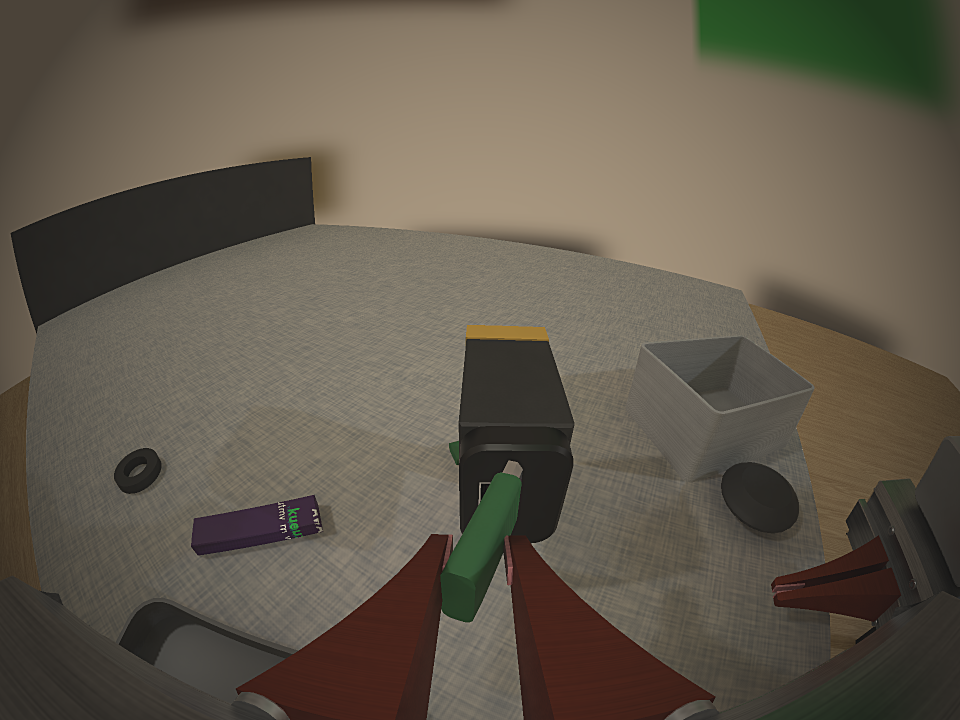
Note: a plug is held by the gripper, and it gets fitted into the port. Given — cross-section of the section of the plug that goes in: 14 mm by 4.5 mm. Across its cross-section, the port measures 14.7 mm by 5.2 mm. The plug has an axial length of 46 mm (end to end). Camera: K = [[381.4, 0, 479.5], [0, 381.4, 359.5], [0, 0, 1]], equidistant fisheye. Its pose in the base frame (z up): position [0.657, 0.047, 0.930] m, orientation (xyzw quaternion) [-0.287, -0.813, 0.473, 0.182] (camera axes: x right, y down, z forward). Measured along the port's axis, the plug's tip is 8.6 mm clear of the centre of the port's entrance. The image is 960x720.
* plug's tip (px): (514, 480)
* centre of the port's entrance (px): (487, 497)
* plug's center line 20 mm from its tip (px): (494, 523)
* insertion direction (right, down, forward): [0.01, -0.49, 0.87]
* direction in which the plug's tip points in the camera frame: [0.33, -0.30, 0.90]
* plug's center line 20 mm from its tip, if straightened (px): (518, 534)
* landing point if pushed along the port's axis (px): (512, 460)
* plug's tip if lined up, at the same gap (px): (488, 516)

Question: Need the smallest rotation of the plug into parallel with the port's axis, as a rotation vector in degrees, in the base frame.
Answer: [-7, 6, 19]

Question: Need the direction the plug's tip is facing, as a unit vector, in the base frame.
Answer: [-0.85, -0.50, -0.17]

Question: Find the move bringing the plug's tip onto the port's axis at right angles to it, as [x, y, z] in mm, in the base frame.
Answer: [5.5, -4.6, -18.4]

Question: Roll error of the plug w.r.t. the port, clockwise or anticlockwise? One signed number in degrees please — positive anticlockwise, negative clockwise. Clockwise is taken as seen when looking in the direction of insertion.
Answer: 0.7

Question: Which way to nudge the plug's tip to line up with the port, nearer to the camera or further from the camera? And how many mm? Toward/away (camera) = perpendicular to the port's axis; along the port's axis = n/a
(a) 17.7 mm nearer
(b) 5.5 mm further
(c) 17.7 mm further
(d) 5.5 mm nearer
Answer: c

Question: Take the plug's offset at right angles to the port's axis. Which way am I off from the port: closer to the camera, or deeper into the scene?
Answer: Closer to the camera.

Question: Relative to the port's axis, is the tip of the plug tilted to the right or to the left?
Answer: right

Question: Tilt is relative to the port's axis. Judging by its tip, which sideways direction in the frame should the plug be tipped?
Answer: Left

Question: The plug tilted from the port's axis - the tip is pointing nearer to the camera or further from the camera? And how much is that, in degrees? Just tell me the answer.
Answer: 11.6° further

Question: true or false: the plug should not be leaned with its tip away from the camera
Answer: true
